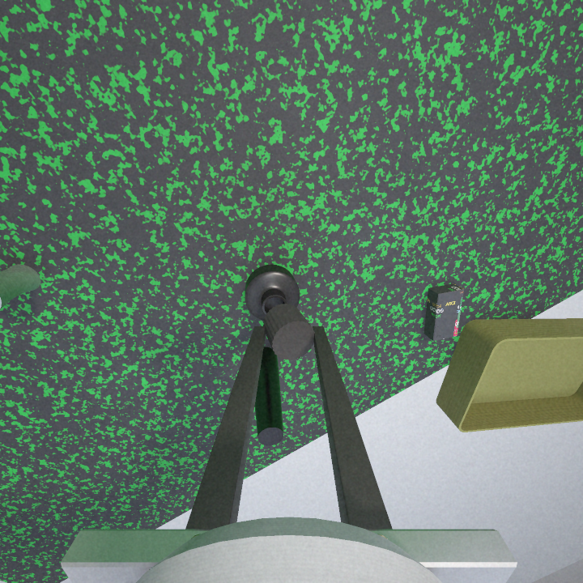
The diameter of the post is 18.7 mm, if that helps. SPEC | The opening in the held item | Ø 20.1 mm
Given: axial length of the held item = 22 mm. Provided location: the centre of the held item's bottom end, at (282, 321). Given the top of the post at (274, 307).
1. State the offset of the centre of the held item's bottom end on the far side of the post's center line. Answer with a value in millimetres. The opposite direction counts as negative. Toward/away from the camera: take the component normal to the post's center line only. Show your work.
Leading end at (282, 321), post at (274, 307)
Gap along the axis ≈ 21.5 mm
Pushed straight on, it lands at (278, 306)
Its miss has a component of 0.7 px farther from the camera
Scale that way ≈ 1.24 px/mm
Offset = 0.7 / 1.24 = 0.6 mm
Answer: 0.6

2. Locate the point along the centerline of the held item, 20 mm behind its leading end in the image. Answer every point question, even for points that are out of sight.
(292, 338)

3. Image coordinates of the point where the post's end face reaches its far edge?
(277, 318)

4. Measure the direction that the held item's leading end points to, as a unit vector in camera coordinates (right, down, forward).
[-0.31, -0.36, 0.88]

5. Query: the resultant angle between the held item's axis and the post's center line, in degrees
10°

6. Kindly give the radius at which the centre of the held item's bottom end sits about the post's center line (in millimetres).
2.9 mm
